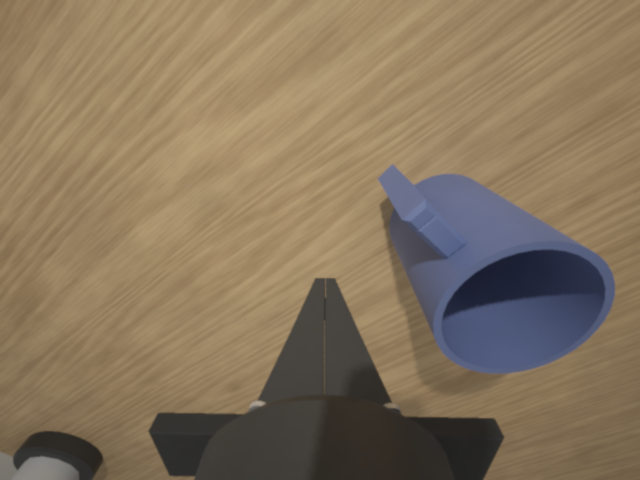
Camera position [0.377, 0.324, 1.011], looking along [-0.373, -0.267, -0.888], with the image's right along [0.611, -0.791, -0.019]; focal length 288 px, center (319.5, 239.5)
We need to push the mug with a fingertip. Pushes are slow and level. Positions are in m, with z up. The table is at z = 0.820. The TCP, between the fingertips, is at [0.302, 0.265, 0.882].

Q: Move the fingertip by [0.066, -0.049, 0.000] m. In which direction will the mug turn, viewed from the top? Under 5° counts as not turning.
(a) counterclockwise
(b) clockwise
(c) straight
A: b

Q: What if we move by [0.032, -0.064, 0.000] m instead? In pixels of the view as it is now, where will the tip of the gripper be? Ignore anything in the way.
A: [449, 307]

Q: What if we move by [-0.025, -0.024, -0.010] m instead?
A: [330, 320]
